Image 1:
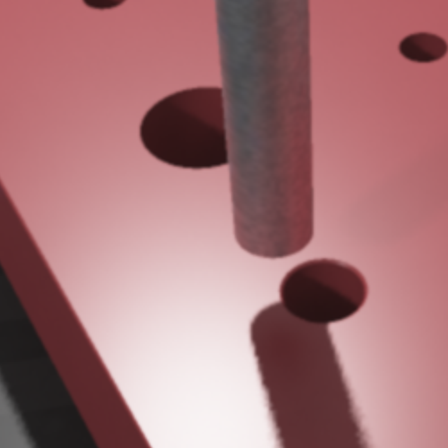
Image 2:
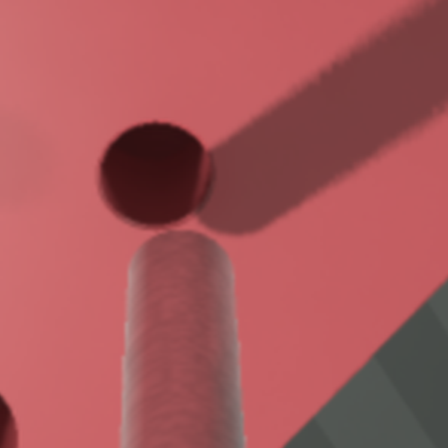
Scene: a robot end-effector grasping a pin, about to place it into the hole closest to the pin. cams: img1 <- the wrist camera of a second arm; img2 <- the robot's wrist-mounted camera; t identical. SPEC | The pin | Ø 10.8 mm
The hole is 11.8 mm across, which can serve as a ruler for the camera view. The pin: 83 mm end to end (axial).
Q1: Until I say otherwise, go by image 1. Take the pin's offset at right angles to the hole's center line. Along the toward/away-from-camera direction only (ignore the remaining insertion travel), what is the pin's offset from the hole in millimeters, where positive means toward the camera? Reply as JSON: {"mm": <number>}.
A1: {"mm": -1}
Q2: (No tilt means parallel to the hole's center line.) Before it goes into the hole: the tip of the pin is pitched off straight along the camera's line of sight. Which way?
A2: Toward the lens
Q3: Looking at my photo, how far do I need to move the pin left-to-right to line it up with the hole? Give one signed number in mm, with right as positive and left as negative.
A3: +6 mm
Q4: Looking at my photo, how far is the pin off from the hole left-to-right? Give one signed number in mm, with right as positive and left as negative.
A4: -6 mm
